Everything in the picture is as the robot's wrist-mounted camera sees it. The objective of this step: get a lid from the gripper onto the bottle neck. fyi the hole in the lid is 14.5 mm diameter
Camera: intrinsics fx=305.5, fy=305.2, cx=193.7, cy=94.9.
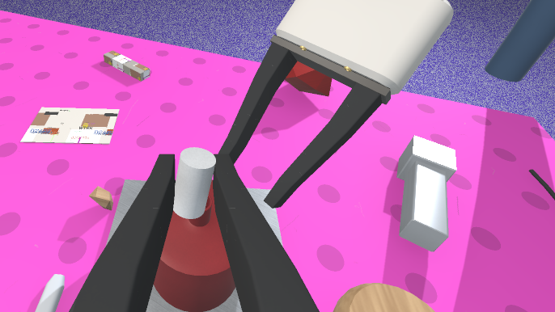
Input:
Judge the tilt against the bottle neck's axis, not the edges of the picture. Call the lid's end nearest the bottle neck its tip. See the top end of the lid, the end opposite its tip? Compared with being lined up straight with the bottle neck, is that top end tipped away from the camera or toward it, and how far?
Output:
Away from the camera, 13 degrees.

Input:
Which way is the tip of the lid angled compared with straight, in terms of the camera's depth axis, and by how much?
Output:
Toward the camera, 13°

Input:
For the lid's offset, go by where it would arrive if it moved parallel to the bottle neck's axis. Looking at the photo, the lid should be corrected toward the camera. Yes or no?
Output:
No

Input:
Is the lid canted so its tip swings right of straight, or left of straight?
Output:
Left

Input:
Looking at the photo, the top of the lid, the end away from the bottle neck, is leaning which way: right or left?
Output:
right

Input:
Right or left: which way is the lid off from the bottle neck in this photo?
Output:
It's off to the left.

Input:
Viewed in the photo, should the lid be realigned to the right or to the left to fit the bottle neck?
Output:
Right

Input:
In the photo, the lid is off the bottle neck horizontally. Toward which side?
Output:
The left side
